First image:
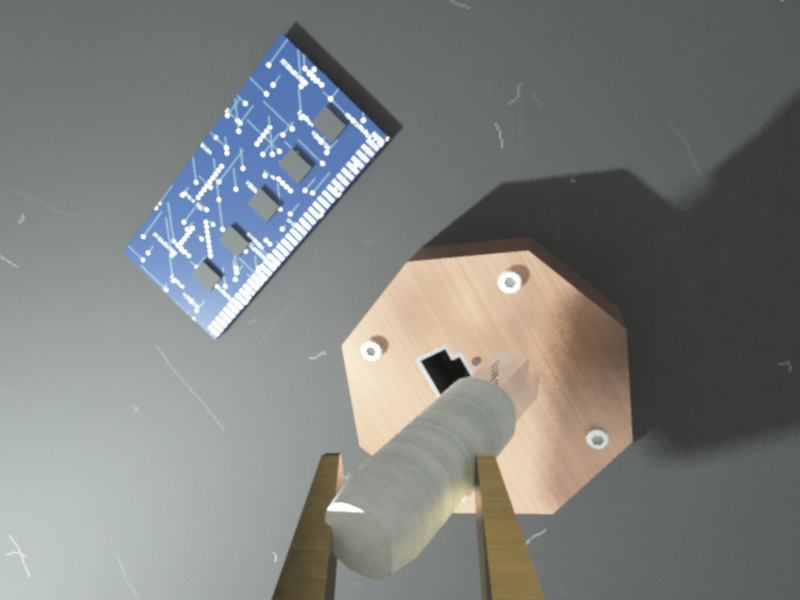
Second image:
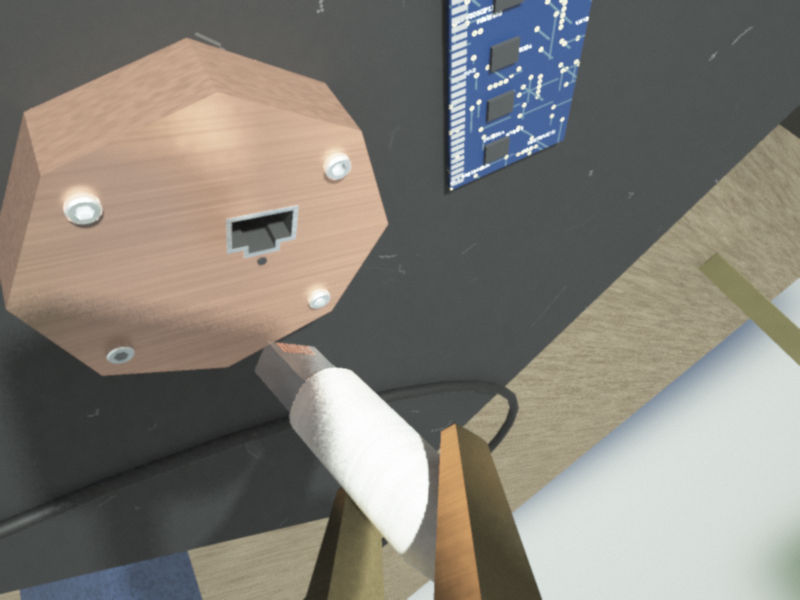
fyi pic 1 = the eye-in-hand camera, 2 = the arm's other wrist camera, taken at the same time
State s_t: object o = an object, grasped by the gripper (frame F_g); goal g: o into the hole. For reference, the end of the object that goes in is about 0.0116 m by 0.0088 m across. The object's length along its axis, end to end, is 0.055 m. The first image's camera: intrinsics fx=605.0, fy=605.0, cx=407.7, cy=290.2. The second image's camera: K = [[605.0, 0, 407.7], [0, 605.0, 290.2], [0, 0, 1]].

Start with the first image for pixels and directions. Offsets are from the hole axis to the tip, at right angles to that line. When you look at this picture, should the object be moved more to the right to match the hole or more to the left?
left
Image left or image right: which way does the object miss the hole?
Image right
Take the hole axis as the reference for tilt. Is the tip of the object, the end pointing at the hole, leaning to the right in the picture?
Yes
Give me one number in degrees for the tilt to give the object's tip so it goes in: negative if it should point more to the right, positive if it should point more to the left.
+18°
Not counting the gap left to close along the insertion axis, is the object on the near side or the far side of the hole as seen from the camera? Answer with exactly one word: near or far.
near
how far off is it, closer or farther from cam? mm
closer, 12.0 mm
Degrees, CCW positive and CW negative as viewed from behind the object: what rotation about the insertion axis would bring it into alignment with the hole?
30°
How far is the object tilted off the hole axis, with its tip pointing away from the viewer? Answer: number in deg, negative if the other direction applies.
-8
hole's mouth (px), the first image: (444, 375)
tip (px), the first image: (513, 378)
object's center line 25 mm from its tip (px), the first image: (458, 436)
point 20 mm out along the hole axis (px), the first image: (429, 413)
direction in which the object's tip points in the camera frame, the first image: [0.53, -0.29, 0.80]
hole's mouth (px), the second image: (262, 229)
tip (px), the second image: (284, 357)
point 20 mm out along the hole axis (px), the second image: (302, 304)
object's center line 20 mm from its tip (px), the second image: (338, 414)
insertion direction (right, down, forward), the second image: [-0.48, -0.71, 0.52]
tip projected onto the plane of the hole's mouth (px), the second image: (254, 295)
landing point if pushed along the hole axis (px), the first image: (517, 348)
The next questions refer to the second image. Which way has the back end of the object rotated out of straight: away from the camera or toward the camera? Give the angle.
Toward the camera, 16°
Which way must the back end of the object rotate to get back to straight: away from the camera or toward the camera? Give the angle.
Away from the camera, 16°
